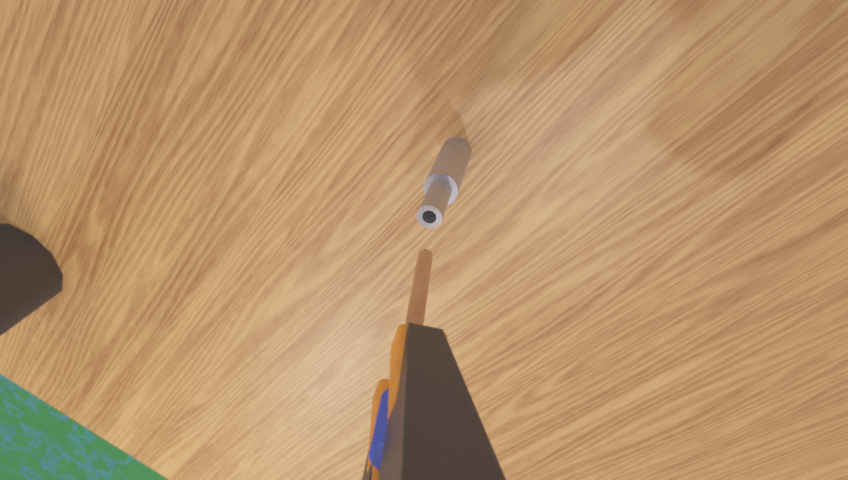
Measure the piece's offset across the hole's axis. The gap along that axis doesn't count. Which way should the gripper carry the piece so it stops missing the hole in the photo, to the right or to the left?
It should carry it to the left.

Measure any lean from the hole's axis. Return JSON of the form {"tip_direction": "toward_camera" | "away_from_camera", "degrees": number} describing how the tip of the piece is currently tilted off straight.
{"tip_direction": "away_from_camera", "degrees": 4.8}

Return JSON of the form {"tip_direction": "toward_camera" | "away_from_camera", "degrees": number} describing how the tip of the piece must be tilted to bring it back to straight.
{"tip_direction": "toward_camera", "degrees": 4.8}

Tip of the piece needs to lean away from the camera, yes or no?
No

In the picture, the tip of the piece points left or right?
left

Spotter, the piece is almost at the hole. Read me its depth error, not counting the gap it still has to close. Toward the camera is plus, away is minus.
-0.7 mm

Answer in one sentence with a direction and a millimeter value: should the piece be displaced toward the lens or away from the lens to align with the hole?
It should be displaced 0.7 mm toward the lens.

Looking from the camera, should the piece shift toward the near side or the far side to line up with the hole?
Near side
